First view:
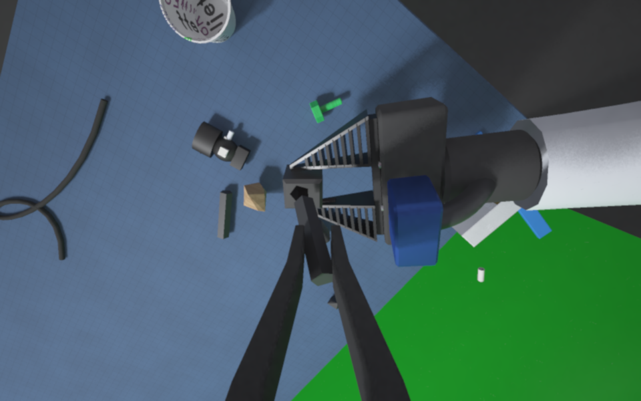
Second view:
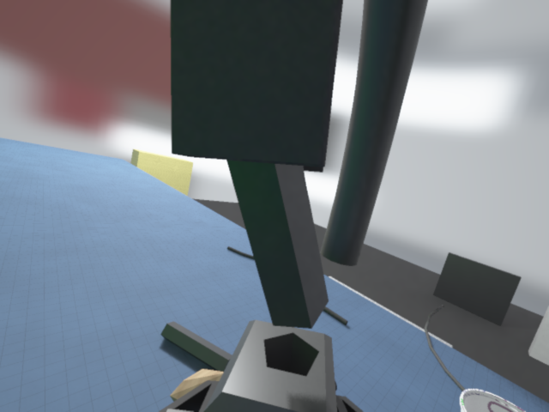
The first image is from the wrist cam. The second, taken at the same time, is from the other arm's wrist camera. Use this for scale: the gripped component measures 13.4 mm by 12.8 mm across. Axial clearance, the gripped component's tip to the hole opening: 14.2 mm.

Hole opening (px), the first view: (299, 194)
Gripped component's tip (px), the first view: (303, 202)
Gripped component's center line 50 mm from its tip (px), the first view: (320, 264)
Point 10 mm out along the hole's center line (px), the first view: (299, 200)
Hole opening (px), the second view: (289, 351)
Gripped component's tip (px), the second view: (297, 306)
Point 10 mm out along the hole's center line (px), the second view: (293, 314)
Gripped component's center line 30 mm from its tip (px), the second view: (267, 178)
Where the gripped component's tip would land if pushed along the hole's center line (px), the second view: (291, 364)
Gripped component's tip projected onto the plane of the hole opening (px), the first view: (304, 192)
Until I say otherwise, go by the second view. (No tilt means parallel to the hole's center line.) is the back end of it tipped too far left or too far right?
left
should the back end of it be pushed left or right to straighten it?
right
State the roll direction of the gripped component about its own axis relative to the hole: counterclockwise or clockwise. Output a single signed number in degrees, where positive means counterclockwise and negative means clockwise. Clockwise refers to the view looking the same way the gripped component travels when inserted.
-8
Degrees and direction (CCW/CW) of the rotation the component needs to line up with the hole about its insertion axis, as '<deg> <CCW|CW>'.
8 CCW
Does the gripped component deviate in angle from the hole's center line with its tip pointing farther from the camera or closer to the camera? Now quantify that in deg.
Farther, 12°
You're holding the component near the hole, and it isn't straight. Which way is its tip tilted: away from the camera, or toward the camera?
away
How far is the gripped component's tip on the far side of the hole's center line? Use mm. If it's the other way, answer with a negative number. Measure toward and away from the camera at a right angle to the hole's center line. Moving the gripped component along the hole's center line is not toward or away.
-3.7
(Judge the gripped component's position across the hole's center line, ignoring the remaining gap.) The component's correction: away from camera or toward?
Away from the camera.
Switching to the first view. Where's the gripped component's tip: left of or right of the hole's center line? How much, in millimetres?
Right, 3.5 mm
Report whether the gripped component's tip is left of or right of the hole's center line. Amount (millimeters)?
Right, 3.5 mm
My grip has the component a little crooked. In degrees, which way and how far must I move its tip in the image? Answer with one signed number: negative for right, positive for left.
-14°
